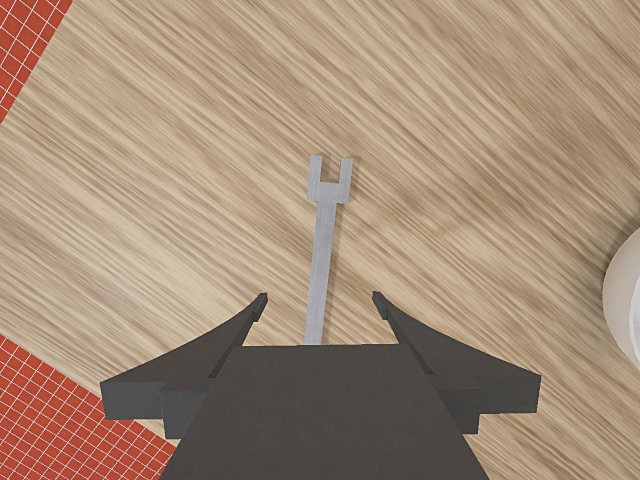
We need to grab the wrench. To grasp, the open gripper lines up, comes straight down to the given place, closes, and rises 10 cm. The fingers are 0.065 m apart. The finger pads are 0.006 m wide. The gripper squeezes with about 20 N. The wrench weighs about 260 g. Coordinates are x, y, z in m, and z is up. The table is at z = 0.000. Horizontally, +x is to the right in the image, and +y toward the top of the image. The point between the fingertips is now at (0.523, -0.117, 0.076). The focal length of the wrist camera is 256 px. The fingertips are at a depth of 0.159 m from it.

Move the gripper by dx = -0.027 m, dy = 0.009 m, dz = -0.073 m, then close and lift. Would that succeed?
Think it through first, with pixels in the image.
Open fingertips: (252, 256) and (325, 255)
Their height above the table: 0.003 m
Way in: a finger hits the wrench at (326, 259).
Answer: No.
